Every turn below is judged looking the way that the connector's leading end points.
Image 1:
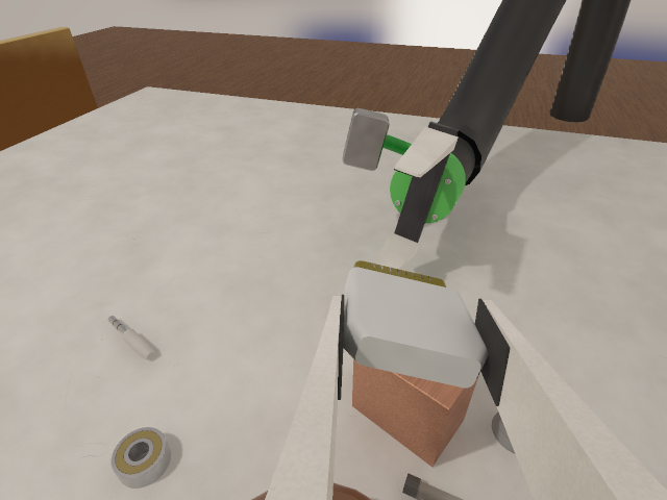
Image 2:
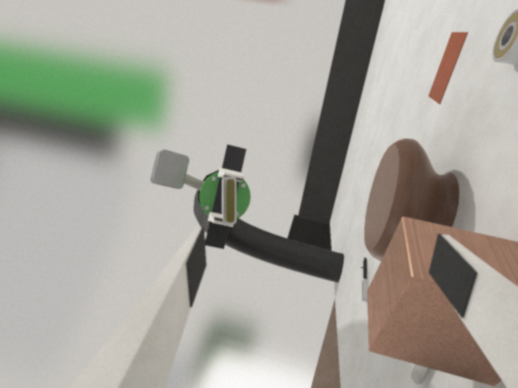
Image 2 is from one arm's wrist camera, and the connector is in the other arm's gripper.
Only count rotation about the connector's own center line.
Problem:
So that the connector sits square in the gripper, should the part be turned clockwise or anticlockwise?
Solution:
Anticlockwise
